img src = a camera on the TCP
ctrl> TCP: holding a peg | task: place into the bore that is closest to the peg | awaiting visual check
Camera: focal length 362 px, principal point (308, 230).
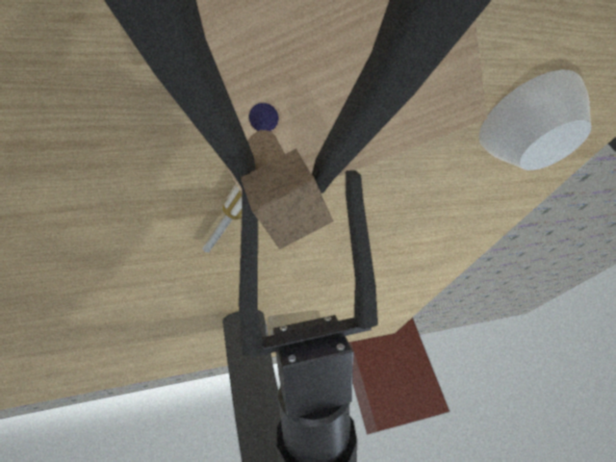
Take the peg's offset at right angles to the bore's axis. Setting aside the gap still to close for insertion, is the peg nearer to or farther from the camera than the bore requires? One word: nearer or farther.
farther

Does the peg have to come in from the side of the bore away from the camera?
Yes

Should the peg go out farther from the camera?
No

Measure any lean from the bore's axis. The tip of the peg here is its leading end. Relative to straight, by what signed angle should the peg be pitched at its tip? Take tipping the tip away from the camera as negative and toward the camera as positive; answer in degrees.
-9°

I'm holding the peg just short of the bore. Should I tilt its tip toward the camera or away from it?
Away from the camera.

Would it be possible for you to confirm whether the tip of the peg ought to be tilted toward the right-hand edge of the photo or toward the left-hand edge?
It ought to be tilted toward the right-hand edge.

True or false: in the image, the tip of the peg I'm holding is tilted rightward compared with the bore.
False
